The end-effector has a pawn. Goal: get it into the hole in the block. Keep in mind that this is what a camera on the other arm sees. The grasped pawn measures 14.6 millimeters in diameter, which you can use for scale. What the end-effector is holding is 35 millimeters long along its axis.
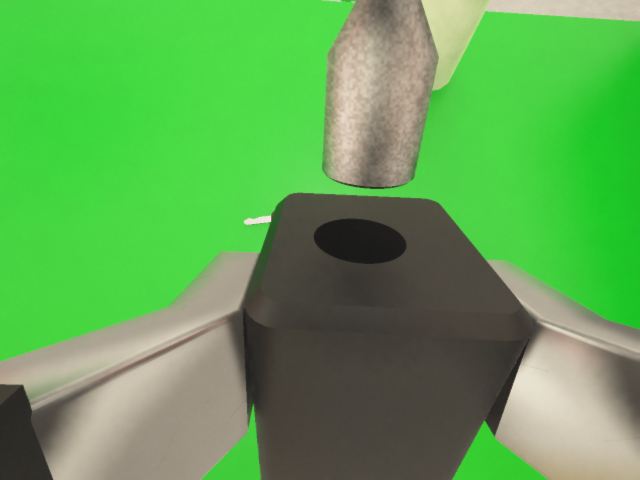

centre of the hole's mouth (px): (359, 238)
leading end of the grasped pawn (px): (367, 173)
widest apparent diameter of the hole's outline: 93 px
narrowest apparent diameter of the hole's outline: 44 px
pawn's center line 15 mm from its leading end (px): (380, 66)
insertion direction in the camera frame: [-0.03, 0.86, 0.50]
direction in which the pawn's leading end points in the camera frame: [-0.02, 0.85, 0.52]
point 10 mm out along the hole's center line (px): (366, 182)
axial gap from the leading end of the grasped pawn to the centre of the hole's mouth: 10.8 mm
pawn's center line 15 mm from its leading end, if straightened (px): (380, 66)
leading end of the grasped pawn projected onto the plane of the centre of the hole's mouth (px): (359, 232)

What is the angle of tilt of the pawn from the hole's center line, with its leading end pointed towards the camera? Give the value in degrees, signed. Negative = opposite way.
-1

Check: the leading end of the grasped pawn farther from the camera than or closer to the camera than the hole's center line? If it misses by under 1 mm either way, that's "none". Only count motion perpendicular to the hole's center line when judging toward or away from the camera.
farther

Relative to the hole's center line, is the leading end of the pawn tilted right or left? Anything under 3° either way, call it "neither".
neither
